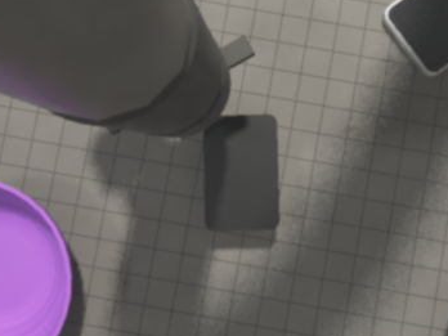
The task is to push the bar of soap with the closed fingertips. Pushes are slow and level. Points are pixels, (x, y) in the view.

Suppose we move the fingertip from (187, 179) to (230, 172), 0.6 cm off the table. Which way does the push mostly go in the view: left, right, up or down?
right

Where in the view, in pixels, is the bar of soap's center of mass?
(242, 171)

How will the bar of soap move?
It slides along with almost no turn.
